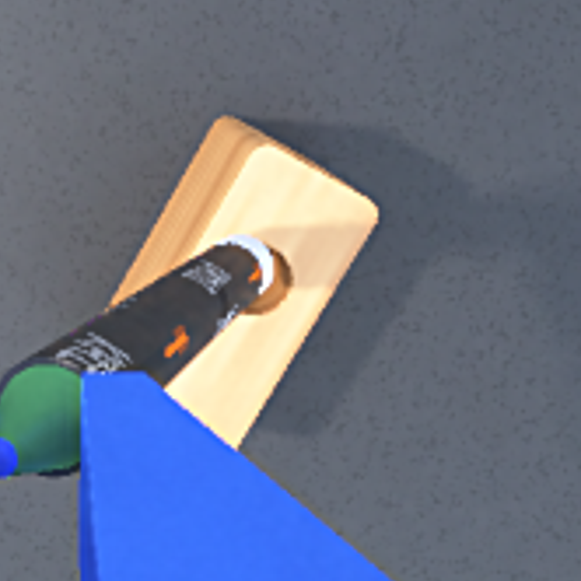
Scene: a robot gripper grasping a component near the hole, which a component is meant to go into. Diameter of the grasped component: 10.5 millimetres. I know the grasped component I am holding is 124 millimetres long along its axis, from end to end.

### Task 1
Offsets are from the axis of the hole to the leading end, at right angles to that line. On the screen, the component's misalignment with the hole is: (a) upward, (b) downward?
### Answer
(a) upward
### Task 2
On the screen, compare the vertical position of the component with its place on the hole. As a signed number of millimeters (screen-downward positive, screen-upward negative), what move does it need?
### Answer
+4.5 mm
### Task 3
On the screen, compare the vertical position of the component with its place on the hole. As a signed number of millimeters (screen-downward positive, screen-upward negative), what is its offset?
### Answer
-4.5 mm
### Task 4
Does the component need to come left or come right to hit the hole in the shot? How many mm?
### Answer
Right, 4.3 mm
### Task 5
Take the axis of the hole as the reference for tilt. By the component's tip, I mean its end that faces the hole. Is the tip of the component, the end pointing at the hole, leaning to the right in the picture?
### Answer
Yes
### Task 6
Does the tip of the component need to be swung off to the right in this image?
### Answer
No.
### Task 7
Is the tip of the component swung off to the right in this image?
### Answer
Yes.
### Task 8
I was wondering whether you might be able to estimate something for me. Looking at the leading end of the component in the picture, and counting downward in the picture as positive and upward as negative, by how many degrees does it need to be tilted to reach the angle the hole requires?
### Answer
-5°
